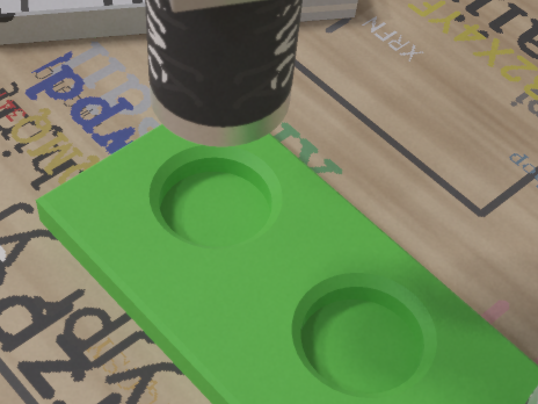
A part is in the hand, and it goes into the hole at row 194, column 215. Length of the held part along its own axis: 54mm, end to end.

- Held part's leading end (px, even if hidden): (219, 104)
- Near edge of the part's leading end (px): (217, 146)
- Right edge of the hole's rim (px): (272, 197)
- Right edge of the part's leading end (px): (276, 106)
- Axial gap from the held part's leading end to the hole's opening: 42.6 mm
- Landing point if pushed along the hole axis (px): (212, 256)
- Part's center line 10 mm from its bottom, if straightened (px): (222, 57)

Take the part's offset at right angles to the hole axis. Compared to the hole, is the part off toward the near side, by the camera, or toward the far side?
Toward the near side, 15.8 mm.

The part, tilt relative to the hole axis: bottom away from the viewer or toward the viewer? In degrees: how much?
1° toward

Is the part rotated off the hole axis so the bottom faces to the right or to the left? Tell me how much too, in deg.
0°
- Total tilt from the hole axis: 1°
